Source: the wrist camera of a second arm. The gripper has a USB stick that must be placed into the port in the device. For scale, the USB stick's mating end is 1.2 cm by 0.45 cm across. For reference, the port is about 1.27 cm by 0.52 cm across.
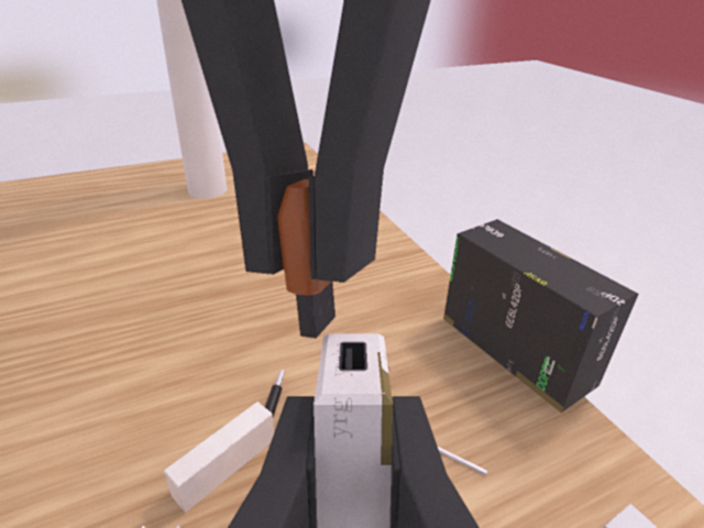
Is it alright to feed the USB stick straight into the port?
No. Swing the USB stick's back end 4° right and 2° farther from the camera, pivoting on its tip. Twist it 21° counterclockwise, as seen from its back end. Move the USB stick 8.0 mm right and 12.8 mm closer to the camera. Then guide it straight in.
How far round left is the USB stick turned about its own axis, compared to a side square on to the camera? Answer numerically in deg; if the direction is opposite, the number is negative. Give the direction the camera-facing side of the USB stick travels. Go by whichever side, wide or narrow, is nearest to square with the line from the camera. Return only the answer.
+27
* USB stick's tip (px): (318, 326)
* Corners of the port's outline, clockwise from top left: (342, 342), (364, 342), (365, 369), (340, 369)
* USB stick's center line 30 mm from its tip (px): (307, 208)
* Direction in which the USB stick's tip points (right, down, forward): [0.06, 0.94, 0.33]
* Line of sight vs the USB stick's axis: 63°
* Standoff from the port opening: 1.3 mm
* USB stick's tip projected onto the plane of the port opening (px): (318, 331)
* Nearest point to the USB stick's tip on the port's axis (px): (353, 350)
